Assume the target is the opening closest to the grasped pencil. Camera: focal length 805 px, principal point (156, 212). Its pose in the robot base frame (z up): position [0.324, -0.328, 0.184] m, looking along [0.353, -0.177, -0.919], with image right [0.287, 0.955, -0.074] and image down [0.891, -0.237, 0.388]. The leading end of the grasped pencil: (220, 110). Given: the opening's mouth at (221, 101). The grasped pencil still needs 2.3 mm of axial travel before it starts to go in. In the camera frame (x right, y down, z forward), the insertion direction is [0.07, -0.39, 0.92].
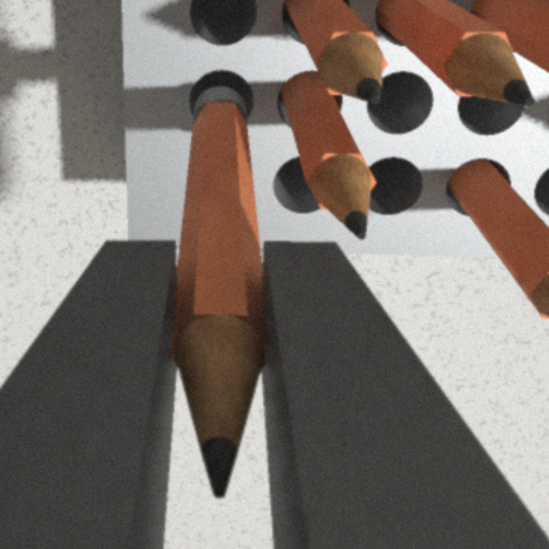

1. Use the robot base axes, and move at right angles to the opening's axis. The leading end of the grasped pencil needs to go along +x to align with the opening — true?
no
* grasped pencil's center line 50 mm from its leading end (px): (219, 220)
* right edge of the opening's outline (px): (253, 101)
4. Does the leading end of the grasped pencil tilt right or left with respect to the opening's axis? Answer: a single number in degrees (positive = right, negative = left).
0
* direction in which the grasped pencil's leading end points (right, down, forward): [0.07, -0.39, 0.92]
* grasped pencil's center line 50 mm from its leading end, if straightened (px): (219, 220)
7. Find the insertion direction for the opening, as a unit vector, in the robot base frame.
[0.00, 0.00, -1.00]
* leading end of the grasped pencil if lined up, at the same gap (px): (221, 104)
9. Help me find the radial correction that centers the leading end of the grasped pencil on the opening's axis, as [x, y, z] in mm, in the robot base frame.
[-0.9, 0.5, 0.0]
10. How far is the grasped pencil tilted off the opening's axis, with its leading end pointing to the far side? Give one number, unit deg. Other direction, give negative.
0
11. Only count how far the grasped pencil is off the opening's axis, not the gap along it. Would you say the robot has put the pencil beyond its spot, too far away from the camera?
Yes
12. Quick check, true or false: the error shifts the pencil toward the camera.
False
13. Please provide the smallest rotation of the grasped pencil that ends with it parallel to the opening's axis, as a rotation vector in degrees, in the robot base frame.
[0, 0, 0]
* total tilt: 0°
